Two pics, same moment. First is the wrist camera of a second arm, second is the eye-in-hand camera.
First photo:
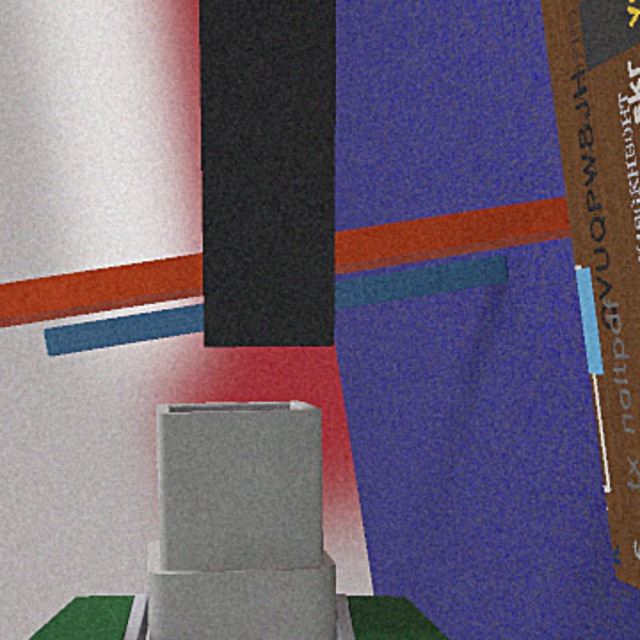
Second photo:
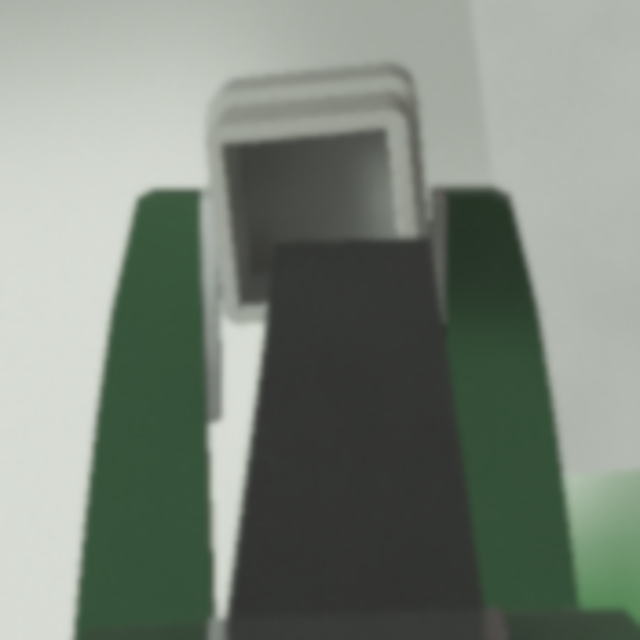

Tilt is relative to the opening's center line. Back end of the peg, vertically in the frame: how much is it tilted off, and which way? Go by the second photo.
4°, down
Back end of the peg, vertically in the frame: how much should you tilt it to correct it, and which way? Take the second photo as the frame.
4°, up
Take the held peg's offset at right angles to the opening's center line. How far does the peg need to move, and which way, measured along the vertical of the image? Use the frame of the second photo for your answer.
8 mm toward the top
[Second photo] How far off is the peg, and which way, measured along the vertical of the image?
8 mm toward the bottom
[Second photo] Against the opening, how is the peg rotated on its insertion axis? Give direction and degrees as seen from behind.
Clockwise 3°
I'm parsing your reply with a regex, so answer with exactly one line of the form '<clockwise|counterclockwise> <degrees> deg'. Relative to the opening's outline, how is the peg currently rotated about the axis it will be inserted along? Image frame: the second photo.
clockwise 3 deg
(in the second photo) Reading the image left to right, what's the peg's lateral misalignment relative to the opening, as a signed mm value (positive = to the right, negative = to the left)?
+4 mm
